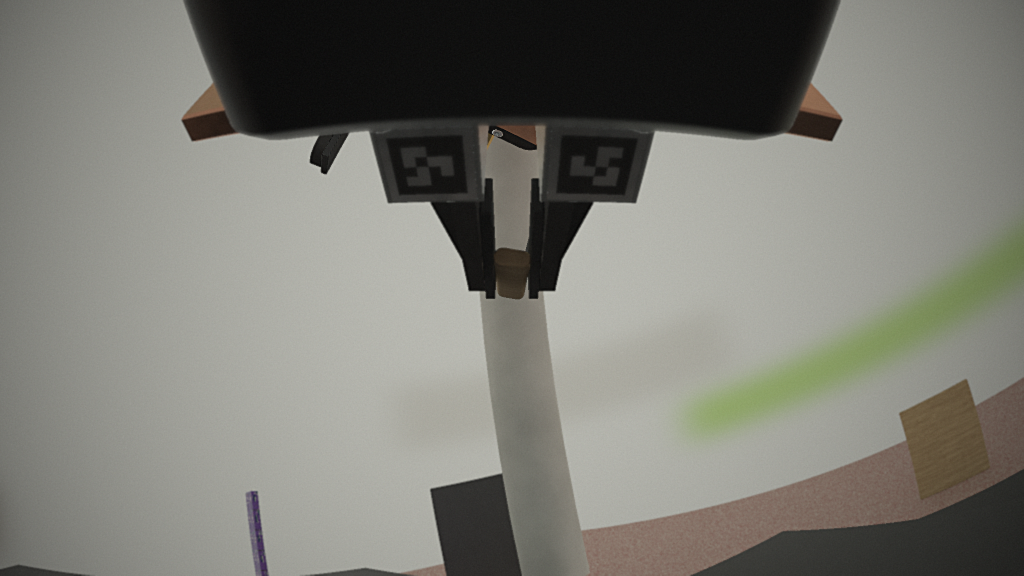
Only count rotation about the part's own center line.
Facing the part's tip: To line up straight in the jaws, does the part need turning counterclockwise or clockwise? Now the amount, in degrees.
Clockwise, 10 degrees
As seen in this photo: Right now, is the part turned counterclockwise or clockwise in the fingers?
Clockwise
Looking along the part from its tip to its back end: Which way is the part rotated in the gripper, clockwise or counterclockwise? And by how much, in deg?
Counterclockwise, 10 degrees
